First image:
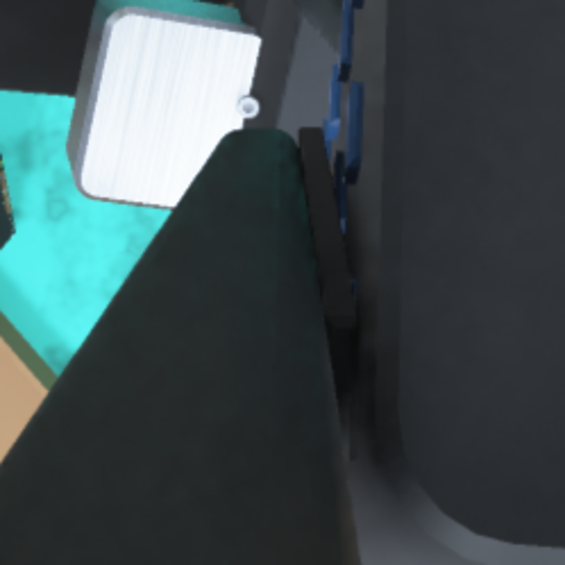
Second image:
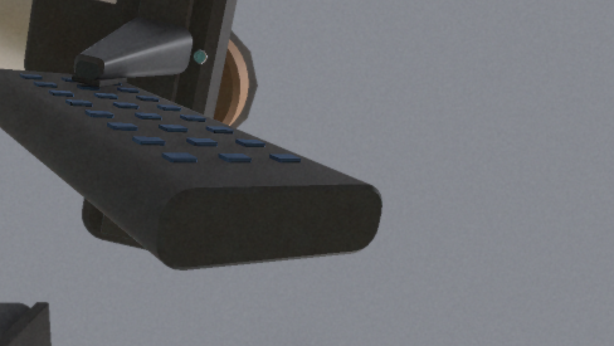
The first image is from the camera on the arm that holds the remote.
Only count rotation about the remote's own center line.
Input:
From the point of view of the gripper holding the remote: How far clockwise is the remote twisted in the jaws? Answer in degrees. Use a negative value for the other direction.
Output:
4.5

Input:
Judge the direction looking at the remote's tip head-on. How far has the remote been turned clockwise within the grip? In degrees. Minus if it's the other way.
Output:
-4.5

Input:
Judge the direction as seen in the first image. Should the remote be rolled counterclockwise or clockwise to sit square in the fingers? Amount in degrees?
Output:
counterclockwise, 4.5°

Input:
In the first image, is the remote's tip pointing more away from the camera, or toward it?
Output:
away
